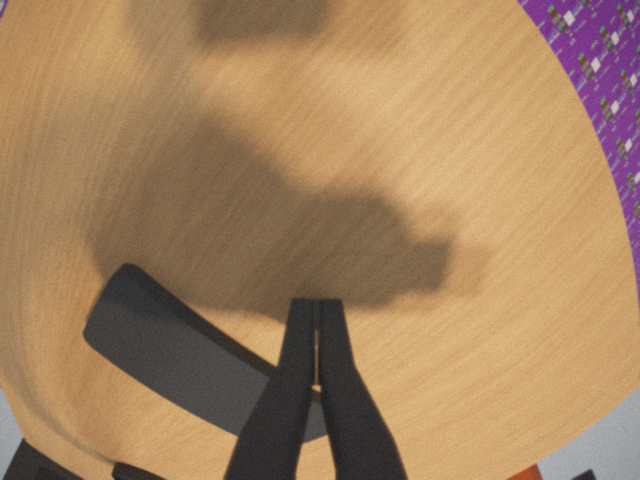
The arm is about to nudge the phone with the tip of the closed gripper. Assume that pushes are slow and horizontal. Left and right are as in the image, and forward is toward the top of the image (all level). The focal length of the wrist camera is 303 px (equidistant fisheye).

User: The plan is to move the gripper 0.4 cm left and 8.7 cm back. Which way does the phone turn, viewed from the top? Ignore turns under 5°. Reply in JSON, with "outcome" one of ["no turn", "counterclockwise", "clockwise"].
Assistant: {"outcome": "clockwise"}

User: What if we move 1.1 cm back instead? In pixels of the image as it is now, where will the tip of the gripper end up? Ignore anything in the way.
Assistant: (316, 340)
